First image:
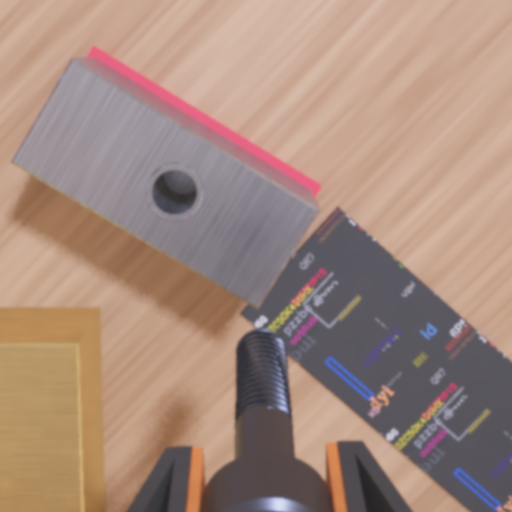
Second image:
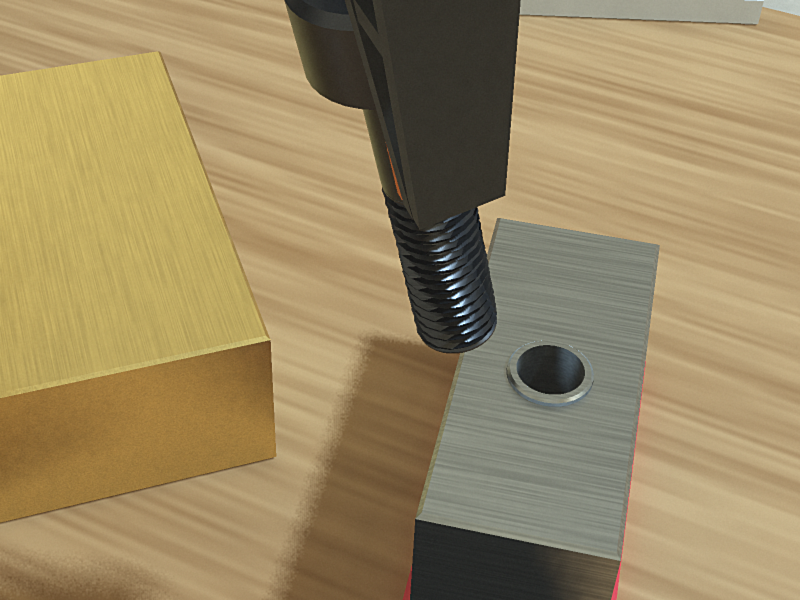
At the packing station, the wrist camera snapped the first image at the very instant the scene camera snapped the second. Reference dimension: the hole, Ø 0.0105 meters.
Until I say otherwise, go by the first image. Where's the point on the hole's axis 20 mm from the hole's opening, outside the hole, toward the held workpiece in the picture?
(166, 208)
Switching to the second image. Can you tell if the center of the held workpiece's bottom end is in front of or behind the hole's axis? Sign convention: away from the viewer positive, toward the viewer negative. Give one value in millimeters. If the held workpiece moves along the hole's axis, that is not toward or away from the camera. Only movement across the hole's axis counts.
-28.8
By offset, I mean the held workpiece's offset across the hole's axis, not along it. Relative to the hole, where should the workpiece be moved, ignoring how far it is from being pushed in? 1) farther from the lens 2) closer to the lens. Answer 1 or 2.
1
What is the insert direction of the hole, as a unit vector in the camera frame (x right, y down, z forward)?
[-0.03, 0.73, 0.68]
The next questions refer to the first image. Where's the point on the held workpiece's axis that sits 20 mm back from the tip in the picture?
(263, 414)
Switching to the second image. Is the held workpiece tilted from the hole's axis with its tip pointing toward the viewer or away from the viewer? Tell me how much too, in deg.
6 deg away
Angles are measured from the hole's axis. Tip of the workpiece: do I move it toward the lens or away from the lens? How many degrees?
Toward the lens, 6°
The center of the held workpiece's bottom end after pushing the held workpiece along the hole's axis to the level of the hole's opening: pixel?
(441, 504)
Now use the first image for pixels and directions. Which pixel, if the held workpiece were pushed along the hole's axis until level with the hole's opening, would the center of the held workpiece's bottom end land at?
(258, 296)
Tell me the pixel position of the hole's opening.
(174, 192)
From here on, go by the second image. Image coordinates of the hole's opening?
(550, 369)
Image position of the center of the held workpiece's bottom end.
(457, 324)
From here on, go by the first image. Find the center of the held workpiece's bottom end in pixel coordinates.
(261, 349)
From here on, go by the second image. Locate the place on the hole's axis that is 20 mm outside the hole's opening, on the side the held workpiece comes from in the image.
(566, 272)
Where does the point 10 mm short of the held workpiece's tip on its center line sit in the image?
(445, 267)
